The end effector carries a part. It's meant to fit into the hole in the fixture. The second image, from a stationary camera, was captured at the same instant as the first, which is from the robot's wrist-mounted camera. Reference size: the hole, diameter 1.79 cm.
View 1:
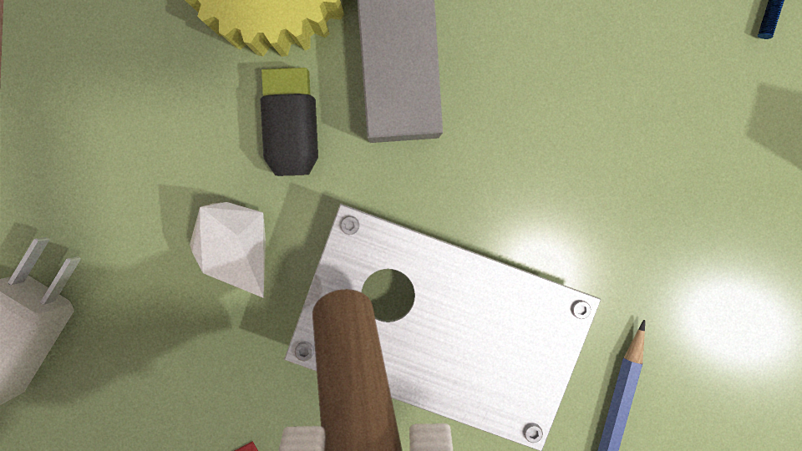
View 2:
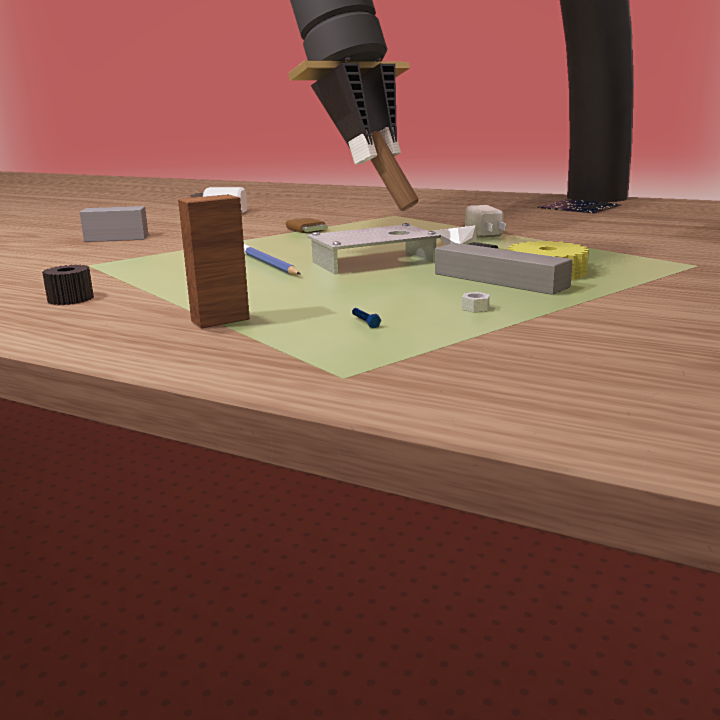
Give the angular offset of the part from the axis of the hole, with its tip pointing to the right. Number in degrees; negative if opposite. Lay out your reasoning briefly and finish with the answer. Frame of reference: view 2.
Tip at (410, 206)
50 mm back along its center line: (379, 152)
If it were straight, that would be at (410, 142)
The difference has a component of 31.8 px to the left
At about 1.26 px/mm, that's 31.8 / 1.26 = 25.2 mm
Its tail end leans asin(25.2 / 50) = 30° that way, so its tip points to the right
Final answer: 30

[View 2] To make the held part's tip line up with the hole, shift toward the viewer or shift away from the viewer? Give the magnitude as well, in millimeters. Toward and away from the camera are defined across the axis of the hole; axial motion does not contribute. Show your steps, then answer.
Tip at (410, 206), hole at (399, 232)
Gap along the axis ≈ 19.3 mm
Pushed straight in, it lands at (410, 230)
Its miss has a component of 2.1 px away from the viewer
Scale that way ≈ 0.23 px/mm
Offset = 2.1 / 0.23 = 9.1 mm
Final answer: Toward, 9.1 mm

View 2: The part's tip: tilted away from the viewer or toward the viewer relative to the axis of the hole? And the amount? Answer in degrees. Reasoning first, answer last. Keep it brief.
If it were straight, the part would be seen about 81° from end-on
It's seen about 96° from end-on
Its tail end leans 96 - 81 = 15° away from the viewer, so its tip points toward the viewer
Final answer: Toward, 15 deg

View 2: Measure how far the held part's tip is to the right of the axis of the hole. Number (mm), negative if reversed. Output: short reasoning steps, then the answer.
Tip at (410, 206), hole at (399, 232)
Gap along the axis ≈ 19.3 mm
Pushed straight in, it lands at (410, 230)
Its miss has a component of 11.4 px to the right
Scale that way ≈ 1.24 px/mm
Offset = 11.4 / 1.24 = 9.2 mm
Final answer: 9.2
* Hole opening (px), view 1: (388, 295)
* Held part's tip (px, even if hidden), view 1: (342, 307)
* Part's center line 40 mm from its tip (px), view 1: (358, 424)
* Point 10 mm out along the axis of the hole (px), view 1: (387, 301)
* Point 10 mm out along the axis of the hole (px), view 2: (399, 220)
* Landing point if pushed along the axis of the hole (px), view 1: (348, 294)
